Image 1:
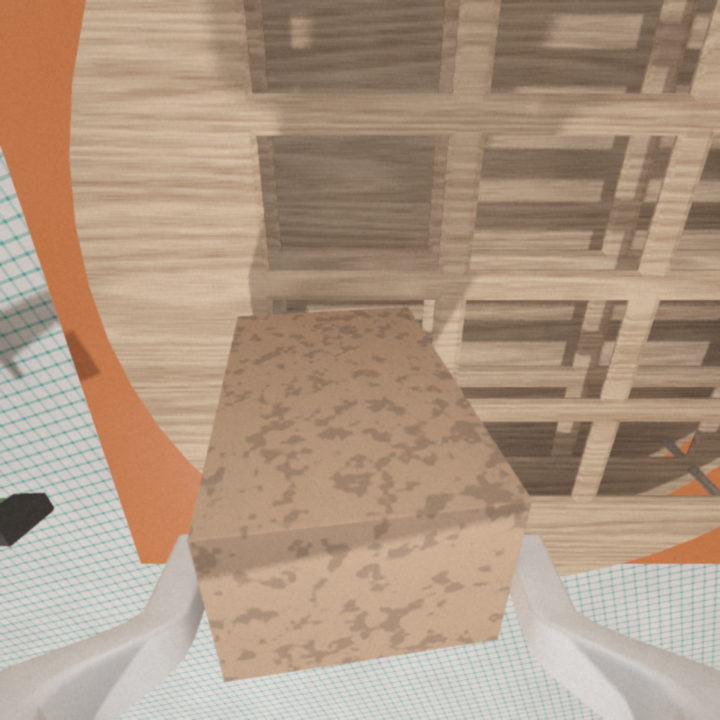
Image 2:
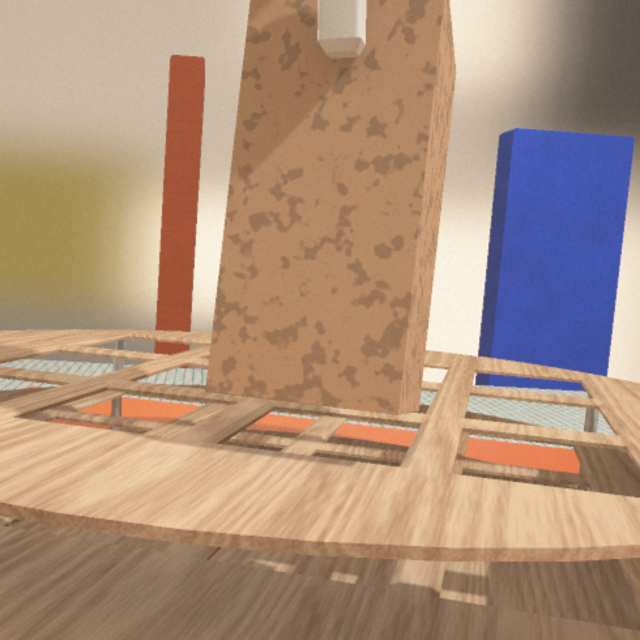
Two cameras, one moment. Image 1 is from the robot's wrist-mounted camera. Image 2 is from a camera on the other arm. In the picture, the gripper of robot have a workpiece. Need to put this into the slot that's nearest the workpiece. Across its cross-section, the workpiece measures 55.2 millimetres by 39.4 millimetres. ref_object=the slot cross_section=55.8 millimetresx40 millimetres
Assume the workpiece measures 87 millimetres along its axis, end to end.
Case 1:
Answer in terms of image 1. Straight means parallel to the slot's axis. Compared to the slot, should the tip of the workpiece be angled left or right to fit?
Right.

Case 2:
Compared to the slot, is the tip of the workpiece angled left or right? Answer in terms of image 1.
Left.

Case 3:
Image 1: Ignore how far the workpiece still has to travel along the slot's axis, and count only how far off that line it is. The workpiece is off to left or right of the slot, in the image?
Left

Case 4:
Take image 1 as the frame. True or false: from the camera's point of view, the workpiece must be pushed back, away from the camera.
False

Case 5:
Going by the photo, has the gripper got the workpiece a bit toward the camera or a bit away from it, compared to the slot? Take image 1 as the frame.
A bit away from the camera, 1.0 mm.

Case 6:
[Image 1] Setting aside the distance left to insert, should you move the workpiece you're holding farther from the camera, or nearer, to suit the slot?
Nearer
